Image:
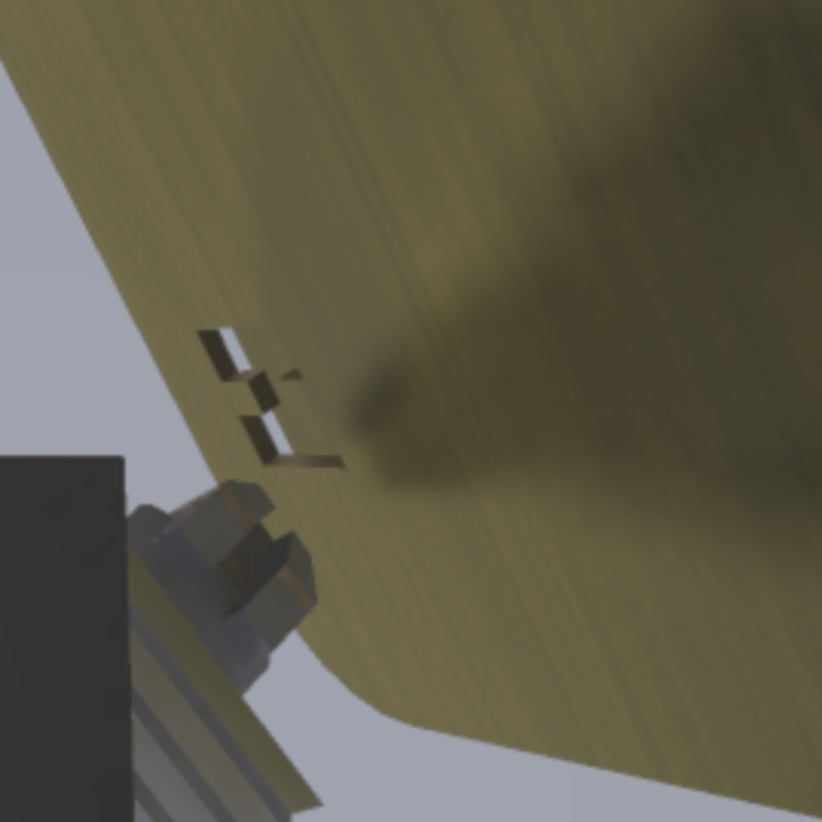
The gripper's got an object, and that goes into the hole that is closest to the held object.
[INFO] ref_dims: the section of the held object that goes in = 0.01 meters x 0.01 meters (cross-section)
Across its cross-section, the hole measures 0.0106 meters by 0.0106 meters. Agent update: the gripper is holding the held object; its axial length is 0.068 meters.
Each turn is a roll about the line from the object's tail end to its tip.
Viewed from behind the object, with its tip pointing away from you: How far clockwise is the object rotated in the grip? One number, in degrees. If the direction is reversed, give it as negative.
32

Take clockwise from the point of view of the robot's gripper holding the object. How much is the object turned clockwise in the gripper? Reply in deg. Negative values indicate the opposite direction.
32
